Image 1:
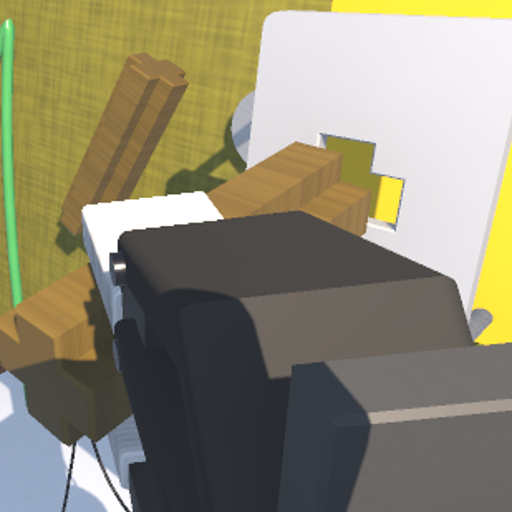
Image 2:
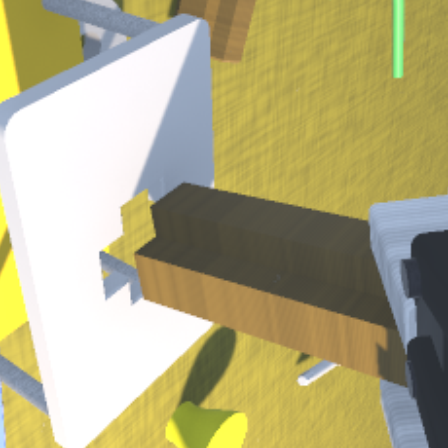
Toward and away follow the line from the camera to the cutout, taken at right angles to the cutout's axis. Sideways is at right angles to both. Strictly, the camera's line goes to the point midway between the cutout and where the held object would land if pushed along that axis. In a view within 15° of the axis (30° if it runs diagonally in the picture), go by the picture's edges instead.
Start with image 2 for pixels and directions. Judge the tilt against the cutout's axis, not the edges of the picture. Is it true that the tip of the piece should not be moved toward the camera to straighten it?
No

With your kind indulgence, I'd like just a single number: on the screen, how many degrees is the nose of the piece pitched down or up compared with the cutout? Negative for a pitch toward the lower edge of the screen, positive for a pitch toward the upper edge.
-9°

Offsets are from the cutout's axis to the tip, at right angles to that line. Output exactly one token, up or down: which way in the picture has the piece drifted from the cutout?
up

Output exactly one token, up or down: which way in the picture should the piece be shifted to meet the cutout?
down

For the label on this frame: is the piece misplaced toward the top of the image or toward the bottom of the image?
Top

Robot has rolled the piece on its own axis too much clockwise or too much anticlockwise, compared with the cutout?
clockwise

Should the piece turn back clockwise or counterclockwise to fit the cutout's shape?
counterclockwise

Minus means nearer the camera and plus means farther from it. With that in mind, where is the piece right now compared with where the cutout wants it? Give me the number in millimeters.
+1.9 mm
